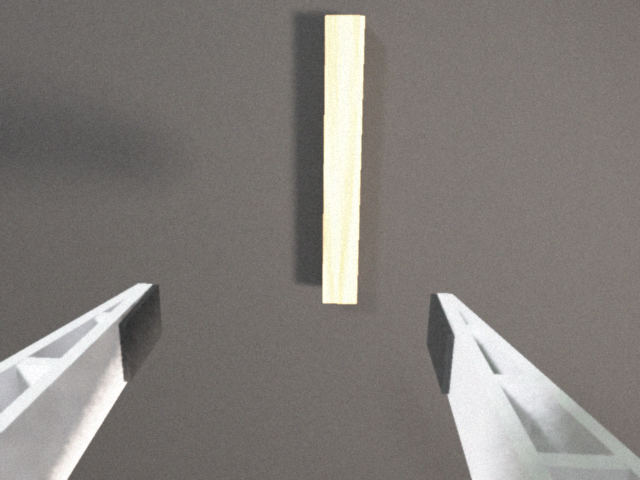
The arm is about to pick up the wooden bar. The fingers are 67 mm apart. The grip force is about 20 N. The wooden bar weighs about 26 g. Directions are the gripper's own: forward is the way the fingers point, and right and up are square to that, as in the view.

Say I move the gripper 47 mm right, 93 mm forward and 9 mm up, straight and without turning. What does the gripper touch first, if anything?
Nothing

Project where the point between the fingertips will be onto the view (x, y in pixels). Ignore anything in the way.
(430, 202)

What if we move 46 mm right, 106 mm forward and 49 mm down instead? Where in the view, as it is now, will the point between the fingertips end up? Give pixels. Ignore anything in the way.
(413, 320)

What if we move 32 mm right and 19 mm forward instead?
(412, 290)

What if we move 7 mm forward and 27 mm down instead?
(295, 395)

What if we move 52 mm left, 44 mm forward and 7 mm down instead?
(147, 274)
